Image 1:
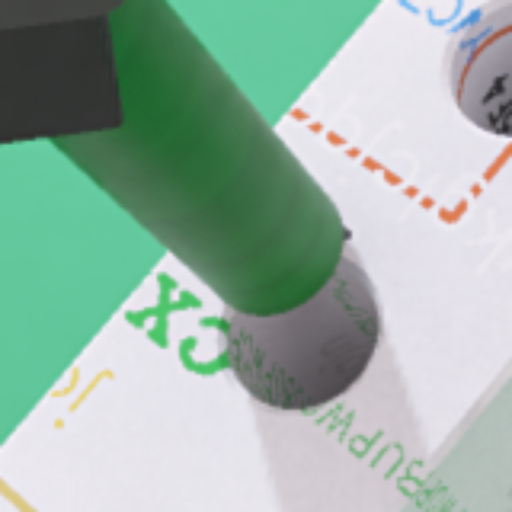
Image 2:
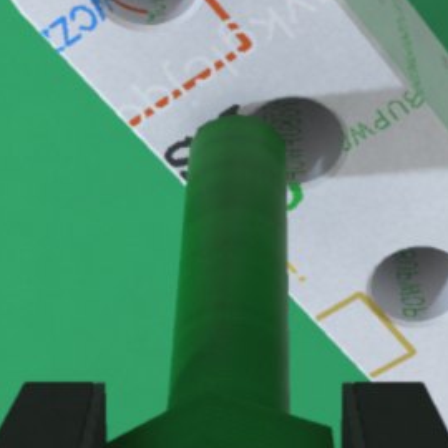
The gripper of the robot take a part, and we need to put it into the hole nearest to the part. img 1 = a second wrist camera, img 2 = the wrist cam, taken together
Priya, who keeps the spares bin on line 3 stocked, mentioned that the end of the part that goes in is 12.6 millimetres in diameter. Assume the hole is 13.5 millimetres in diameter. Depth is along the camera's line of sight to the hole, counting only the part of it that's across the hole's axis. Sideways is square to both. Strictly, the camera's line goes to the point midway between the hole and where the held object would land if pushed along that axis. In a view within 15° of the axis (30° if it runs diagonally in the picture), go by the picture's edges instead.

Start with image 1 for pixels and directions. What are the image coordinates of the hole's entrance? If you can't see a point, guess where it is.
[299, 331]
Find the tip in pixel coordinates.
[282, 255]
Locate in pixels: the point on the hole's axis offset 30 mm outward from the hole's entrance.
[157, 170]
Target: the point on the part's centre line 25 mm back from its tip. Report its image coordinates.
[148, 114]
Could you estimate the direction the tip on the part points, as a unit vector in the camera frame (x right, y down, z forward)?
[0.32, 0.36, 0.88]
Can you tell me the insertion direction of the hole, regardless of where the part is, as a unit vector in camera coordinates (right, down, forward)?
[0.26, 0.35, 0.90]
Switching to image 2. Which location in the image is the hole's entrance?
[292, 144]
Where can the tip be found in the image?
[238, 147]
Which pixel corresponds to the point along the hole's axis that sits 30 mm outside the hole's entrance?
[303, 288]
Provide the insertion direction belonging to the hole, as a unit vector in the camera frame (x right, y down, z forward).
[0.00, -0.55, 0.84]
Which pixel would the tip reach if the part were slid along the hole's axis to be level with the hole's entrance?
[238, 145]
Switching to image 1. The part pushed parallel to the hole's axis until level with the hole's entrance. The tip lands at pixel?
[283, 257]
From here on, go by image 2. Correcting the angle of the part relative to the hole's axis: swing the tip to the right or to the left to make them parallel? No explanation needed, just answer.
Left
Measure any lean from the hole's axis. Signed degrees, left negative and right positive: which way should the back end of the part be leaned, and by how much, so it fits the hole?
+2°
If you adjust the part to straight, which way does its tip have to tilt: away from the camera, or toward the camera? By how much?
Away from the camera, 3 degrees
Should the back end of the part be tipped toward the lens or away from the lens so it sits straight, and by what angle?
Toward the lens, 3°
